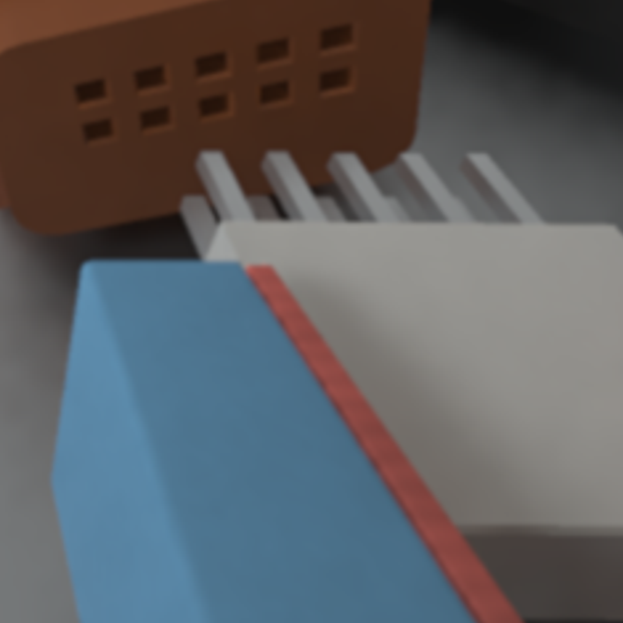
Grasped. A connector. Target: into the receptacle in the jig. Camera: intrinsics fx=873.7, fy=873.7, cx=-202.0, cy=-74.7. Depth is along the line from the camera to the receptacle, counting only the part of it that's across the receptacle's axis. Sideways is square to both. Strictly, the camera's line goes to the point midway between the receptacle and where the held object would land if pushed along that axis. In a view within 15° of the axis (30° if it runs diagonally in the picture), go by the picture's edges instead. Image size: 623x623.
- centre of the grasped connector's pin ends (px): [329, 182]
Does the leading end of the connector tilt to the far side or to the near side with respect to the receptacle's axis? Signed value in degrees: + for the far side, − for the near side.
0
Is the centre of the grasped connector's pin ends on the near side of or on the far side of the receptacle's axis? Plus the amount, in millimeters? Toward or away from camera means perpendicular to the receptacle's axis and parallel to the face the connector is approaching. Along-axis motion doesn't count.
far side, 4.3 mm
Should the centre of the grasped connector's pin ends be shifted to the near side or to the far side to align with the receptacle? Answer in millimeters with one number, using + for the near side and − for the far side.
4.3
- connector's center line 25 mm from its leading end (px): [554, 543]
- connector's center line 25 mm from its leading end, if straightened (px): [558, 543]
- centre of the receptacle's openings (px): [214, 87]
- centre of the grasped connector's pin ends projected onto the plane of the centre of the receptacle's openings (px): [275, 98]
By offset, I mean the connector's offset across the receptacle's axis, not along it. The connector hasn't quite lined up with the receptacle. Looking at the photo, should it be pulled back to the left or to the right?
It should be pulled back to the left.
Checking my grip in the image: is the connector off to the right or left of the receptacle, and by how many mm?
Right, 3.9 mm
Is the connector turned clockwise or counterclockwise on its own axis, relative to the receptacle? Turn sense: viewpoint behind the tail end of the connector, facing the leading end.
clockwise
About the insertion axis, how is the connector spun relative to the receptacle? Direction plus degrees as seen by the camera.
CW 18°
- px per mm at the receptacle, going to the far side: 8.0
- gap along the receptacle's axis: 9.2 mm
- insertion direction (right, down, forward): [0.00, -0.55, 0.83]
